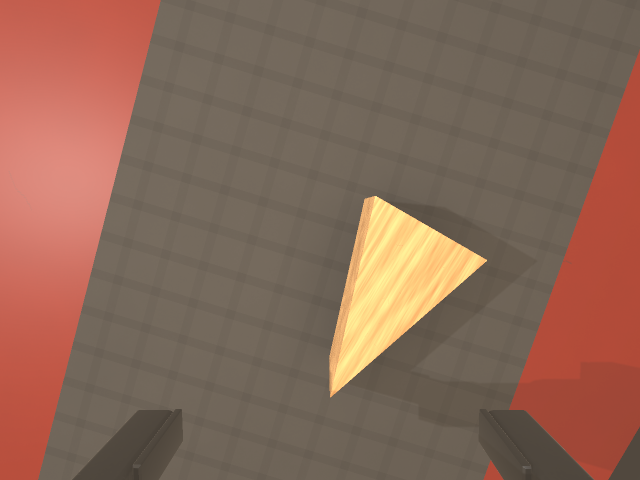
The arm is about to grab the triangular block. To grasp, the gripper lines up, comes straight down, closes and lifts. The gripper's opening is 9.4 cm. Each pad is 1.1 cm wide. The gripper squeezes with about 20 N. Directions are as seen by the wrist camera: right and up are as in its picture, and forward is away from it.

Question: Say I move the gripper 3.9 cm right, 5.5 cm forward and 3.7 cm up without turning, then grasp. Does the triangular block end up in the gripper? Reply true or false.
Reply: true

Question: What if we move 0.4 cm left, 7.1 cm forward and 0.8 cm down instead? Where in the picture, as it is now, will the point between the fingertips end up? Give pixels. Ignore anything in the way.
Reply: (317, 371)

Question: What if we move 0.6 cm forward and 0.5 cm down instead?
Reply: (329, 431)

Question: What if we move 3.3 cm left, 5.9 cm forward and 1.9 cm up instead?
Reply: (256, 324)

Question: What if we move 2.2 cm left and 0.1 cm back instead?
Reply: (260, 425)

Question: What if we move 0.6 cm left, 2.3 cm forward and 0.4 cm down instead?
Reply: (313, 406)
